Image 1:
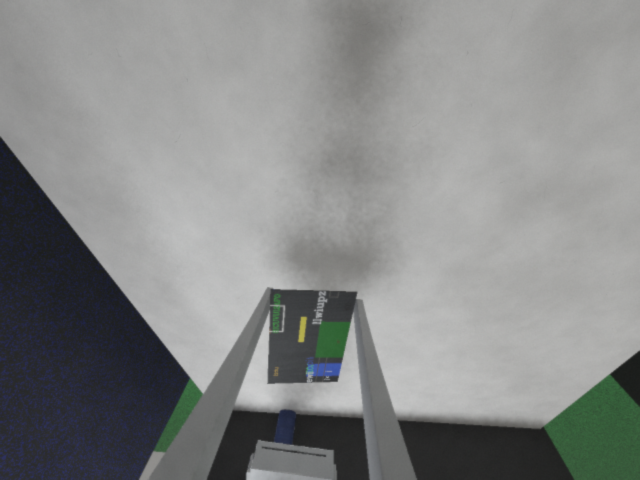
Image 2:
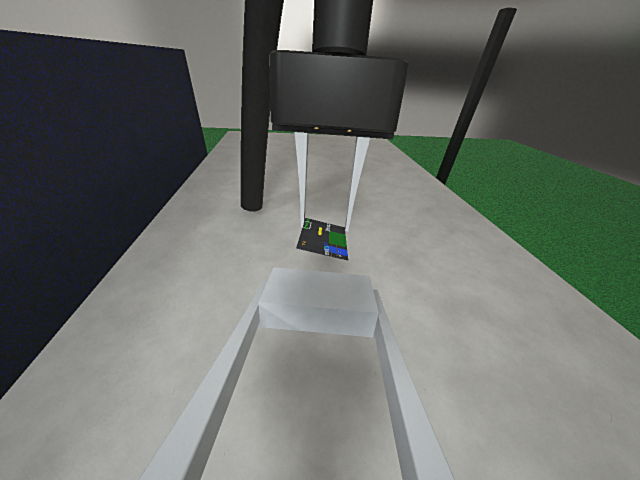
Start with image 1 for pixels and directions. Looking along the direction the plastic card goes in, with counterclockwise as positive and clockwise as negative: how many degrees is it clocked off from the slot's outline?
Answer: 9°

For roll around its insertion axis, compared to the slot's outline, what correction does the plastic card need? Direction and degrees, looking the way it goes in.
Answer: Clockwise 9°

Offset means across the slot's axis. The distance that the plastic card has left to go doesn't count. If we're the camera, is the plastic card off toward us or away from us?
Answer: away from us

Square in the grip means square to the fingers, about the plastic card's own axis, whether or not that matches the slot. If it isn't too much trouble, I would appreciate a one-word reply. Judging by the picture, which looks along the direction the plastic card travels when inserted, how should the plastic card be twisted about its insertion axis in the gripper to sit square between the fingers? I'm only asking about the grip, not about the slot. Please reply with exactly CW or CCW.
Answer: CW

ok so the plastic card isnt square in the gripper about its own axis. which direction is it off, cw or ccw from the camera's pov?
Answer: ccw

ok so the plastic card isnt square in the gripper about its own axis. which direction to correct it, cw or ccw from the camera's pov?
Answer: cw
